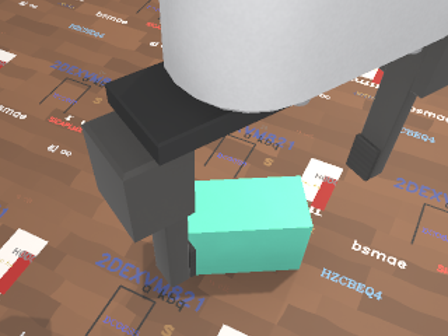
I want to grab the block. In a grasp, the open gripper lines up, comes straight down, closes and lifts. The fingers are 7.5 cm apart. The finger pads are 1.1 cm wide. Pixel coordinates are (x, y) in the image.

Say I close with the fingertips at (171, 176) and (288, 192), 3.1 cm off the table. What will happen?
A finger hits the block on the way in.
